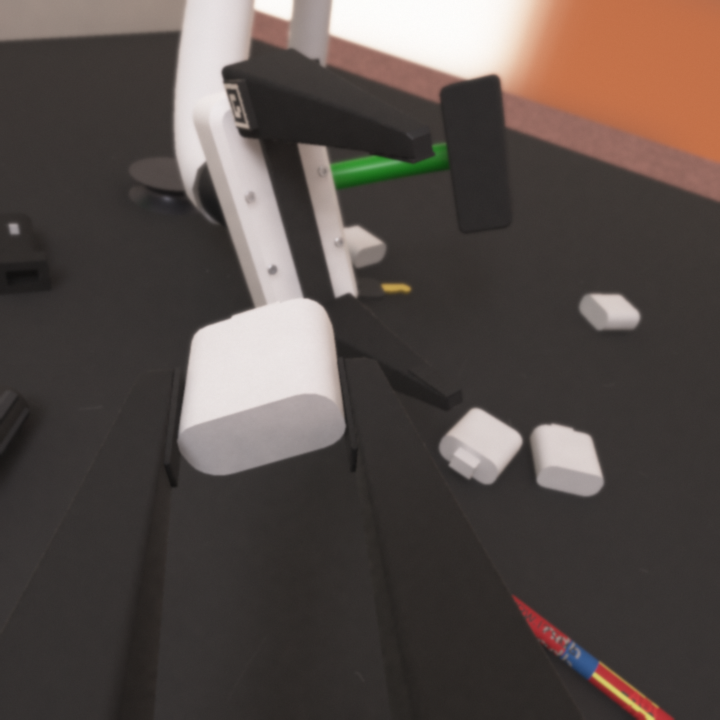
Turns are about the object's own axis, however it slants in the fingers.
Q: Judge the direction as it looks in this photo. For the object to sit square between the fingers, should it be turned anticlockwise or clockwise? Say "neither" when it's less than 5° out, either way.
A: Clockwise
